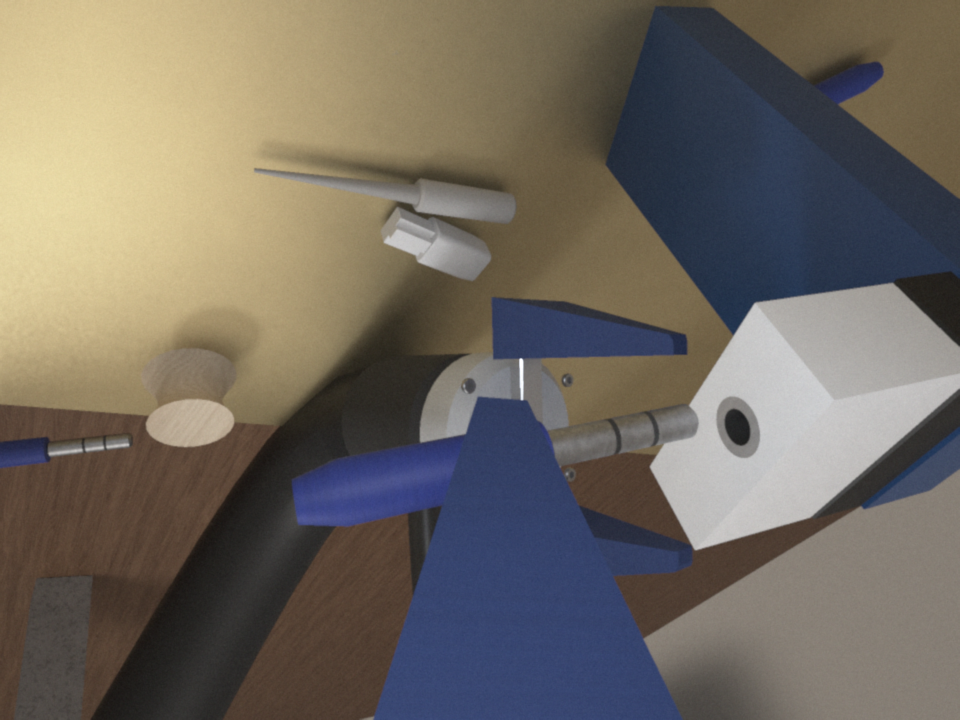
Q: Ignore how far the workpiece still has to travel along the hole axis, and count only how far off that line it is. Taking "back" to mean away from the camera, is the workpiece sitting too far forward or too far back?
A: too far back
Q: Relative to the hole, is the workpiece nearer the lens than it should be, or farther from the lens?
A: Farther
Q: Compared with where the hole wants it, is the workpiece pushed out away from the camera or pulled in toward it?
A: Pushed out
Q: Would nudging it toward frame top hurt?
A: Yes
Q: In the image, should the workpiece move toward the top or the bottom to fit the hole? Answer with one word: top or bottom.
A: bottom
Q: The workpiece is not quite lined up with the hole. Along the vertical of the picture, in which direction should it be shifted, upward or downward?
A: Downward
